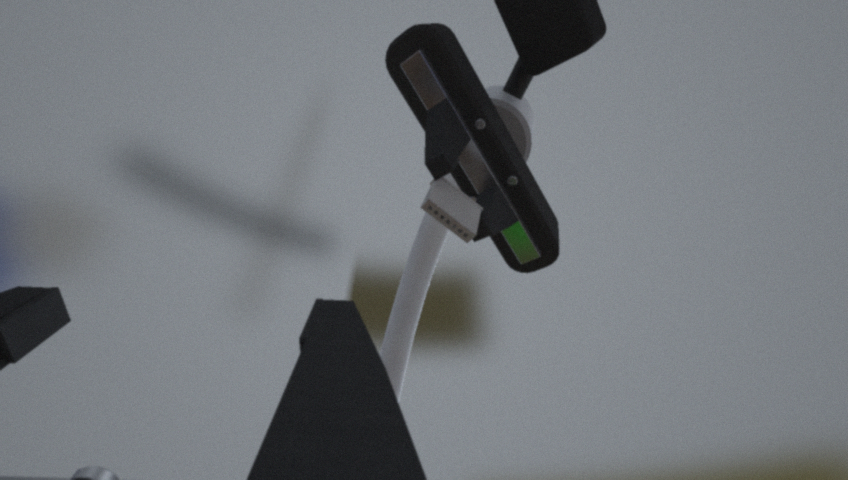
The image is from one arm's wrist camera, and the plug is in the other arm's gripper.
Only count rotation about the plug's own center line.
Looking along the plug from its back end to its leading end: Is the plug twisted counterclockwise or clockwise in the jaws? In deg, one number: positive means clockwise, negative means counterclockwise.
19
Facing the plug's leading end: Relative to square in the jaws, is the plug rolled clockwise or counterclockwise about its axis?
Counterclockwise
